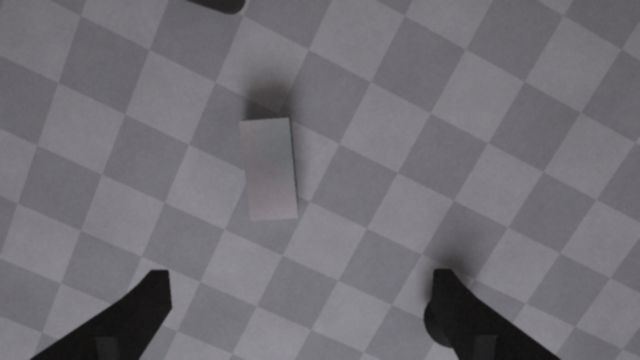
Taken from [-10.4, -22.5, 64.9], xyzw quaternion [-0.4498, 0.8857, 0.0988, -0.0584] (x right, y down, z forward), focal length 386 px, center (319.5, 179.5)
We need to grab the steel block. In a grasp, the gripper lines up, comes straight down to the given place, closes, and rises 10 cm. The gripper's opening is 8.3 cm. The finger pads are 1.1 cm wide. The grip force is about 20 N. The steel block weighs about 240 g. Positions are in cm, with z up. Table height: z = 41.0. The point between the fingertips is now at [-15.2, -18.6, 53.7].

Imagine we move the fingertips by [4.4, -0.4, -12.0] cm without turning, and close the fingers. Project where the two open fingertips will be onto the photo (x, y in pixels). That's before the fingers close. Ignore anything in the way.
[199, 131] and [338, 132]

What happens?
It's held firmly, and lifts cleanly.

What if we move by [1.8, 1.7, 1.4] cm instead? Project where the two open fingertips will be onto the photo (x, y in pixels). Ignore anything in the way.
[65, 301] and [362, 300]

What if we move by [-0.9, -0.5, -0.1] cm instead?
[202, 301] and [458, 300]

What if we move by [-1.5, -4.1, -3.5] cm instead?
[306, 217] and [512, 217]

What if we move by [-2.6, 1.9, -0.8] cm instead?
[187, 357] and [418, 356]

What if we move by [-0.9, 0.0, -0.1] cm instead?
[191, 309] and [446, 308]

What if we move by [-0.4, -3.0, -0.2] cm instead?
[255, 243] and [516, 243]
